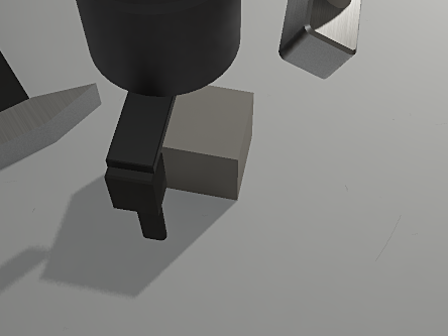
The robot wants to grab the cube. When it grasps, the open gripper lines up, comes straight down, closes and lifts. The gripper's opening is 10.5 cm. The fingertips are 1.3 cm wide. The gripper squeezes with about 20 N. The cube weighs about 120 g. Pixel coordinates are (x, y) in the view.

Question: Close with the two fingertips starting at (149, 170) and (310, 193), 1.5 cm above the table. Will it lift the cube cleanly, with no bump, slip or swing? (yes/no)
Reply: no
